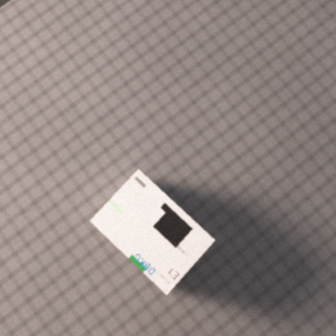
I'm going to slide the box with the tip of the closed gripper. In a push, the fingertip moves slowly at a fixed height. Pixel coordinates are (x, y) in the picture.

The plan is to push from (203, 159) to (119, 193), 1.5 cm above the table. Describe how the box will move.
It slides, and turns counterclockwise by about 35° (seen from above).
